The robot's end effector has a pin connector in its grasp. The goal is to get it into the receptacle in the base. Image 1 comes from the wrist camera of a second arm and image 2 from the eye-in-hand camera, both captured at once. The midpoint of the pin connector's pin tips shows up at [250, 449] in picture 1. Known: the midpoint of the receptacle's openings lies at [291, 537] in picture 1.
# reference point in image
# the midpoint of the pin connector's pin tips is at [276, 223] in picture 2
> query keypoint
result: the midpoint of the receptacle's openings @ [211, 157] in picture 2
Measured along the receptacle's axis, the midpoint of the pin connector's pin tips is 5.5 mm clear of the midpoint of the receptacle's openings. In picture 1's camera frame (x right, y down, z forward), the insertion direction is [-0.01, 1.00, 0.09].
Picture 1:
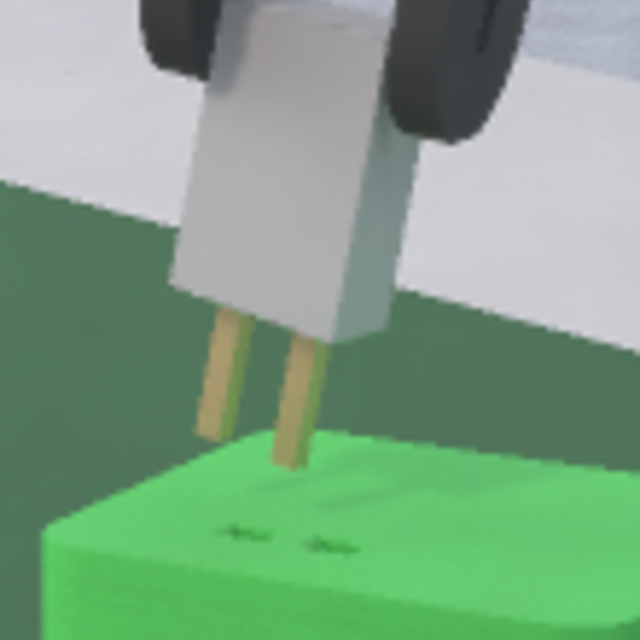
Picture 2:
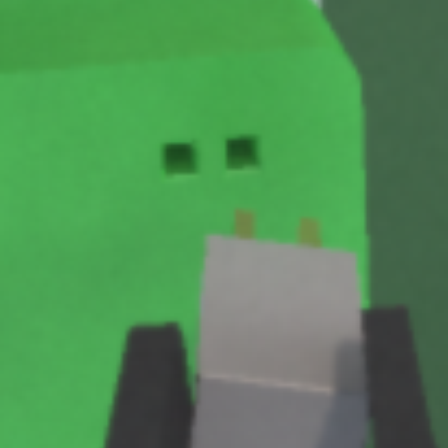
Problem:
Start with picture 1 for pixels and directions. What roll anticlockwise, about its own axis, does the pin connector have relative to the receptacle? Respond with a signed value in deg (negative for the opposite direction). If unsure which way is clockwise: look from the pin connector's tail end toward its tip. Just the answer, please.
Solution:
-8
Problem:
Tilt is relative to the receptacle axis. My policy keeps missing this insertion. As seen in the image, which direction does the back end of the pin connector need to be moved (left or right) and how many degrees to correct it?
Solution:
Left, 9 degrees
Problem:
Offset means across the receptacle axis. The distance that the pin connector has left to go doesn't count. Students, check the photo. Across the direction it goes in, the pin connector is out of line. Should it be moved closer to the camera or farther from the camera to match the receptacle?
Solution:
Closer
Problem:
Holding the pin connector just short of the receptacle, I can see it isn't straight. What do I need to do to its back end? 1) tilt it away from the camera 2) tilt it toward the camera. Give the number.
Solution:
1
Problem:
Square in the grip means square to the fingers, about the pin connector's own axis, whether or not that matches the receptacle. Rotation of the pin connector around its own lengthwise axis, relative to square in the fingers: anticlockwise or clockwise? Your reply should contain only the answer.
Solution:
clockwise
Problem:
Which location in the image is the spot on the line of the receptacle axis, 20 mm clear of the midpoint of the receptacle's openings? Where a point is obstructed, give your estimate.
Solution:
[296, 307]
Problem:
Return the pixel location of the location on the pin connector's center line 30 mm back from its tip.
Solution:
[311, 122]
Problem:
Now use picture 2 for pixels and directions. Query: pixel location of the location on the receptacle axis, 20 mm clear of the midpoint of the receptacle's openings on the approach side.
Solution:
[236, 237]
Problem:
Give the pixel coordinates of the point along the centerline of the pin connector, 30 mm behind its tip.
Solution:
[278, 368]
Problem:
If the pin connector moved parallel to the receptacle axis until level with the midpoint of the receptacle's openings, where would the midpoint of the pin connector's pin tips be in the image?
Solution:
[268, 202]
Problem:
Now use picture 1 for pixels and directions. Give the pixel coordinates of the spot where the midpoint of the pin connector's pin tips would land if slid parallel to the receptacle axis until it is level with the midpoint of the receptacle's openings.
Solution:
[249, 510]
